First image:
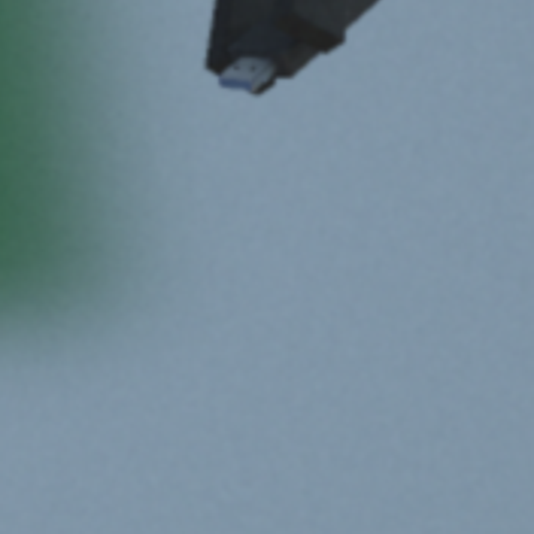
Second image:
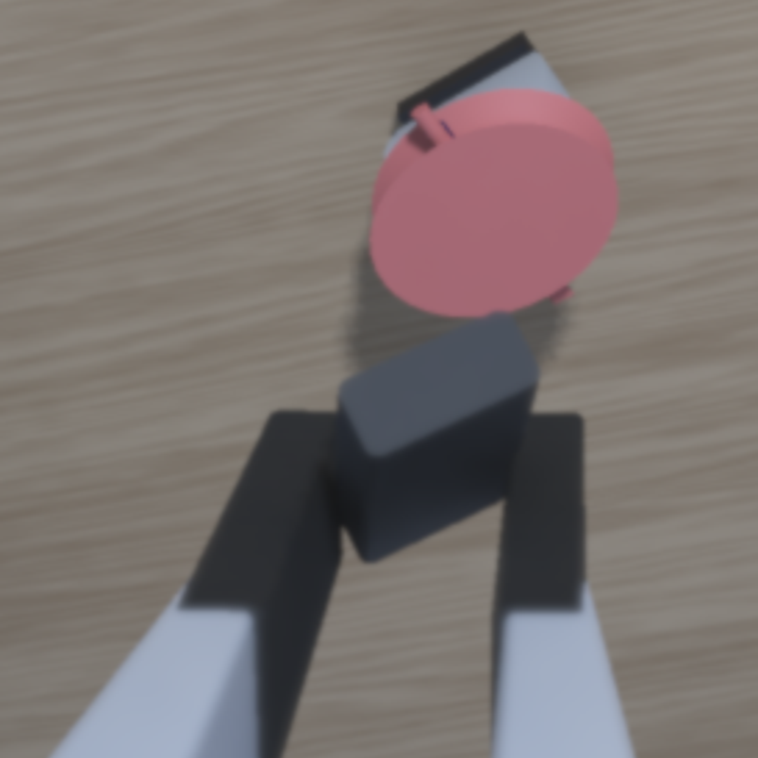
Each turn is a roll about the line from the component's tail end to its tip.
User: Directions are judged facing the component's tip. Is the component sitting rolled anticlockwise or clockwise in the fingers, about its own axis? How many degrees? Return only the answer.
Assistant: clockwise, 28 degrees
